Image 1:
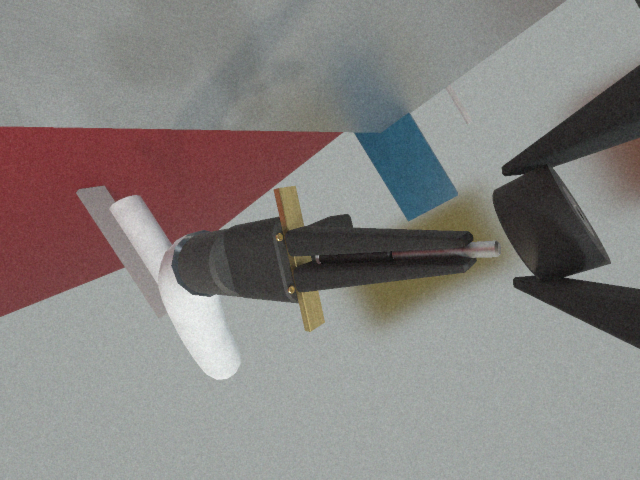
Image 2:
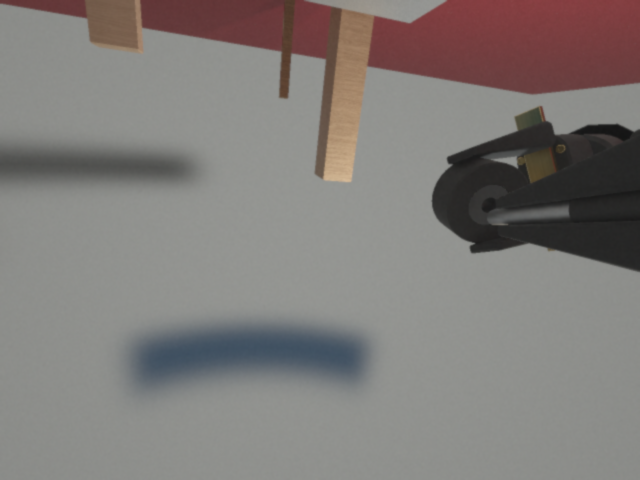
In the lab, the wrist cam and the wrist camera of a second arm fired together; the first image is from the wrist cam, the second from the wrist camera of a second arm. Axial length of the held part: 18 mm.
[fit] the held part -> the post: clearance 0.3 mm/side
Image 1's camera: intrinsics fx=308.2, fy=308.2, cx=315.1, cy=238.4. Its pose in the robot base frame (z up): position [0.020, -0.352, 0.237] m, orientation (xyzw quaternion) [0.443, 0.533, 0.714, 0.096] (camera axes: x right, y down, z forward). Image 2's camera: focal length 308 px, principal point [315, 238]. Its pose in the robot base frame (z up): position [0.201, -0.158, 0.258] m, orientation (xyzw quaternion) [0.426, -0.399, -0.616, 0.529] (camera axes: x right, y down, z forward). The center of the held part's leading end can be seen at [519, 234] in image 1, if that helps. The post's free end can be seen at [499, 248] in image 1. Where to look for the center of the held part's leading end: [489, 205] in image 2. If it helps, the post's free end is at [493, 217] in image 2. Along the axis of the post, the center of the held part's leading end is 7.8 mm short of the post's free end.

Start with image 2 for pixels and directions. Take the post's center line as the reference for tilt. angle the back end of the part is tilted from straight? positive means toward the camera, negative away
+2°
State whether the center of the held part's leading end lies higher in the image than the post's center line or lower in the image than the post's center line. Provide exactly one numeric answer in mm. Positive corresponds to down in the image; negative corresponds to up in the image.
-5.6
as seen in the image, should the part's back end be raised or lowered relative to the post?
it should be lowered.
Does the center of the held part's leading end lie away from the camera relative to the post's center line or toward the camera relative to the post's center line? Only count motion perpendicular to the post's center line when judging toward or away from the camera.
away
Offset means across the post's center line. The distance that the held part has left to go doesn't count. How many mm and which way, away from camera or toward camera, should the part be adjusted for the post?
2.7 mm toward the camera.
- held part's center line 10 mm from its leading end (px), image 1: [549, 222]
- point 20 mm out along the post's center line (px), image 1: [563, 245]
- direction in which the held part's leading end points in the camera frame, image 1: [-0.63, 0.42, 0.65]
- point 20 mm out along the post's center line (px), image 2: [472, 219]
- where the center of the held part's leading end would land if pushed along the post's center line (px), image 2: [498, 203]
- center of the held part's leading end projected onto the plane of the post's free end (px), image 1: [496, 236]
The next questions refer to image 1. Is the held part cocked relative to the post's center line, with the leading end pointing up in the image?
no
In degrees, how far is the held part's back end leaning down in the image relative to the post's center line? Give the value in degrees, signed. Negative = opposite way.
-20
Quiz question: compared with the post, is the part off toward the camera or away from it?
Toward it
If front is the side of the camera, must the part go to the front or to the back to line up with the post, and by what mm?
To the back, 3.6 mm.
